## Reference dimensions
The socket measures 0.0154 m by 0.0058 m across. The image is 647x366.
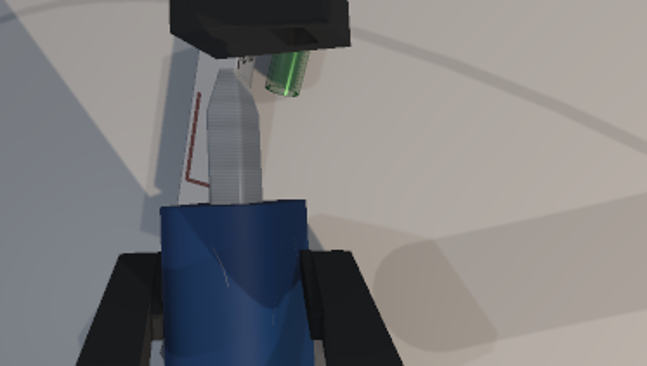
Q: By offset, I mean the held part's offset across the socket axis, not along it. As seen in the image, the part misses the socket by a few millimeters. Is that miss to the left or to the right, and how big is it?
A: To the left, 11 mm

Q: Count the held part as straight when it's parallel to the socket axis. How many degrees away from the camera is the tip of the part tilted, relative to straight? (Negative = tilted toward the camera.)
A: -3.3°

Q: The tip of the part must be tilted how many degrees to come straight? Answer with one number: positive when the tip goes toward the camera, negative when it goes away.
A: -3.3°

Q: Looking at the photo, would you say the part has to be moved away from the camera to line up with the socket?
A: Yes

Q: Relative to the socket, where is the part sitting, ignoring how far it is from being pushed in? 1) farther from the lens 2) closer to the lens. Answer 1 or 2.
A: 2
